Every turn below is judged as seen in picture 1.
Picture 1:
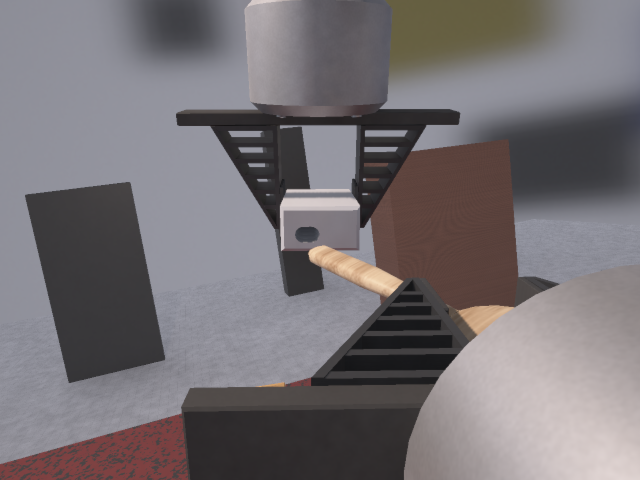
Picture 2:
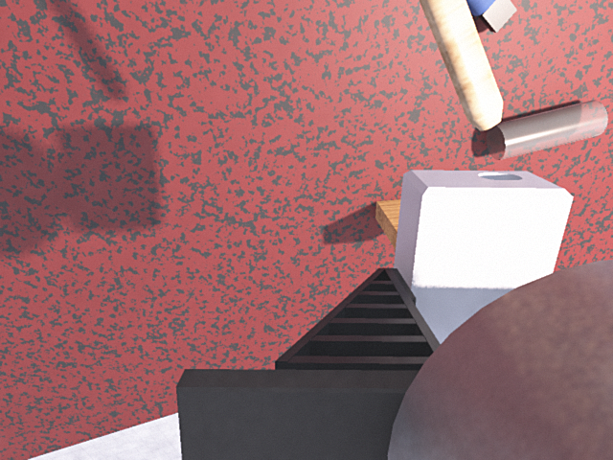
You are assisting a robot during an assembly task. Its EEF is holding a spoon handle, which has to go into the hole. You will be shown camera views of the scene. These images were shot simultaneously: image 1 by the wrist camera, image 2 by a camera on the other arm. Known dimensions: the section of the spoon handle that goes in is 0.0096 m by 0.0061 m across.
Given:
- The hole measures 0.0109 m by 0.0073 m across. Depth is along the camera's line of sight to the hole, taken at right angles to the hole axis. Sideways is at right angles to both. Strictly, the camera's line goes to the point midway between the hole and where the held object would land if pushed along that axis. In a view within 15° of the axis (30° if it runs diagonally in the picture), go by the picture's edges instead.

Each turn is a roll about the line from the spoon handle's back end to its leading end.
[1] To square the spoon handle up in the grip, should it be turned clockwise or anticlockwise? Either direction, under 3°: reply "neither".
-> clockwise

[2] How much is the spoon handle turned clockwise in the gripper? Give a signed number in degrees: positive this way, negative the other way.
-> -16
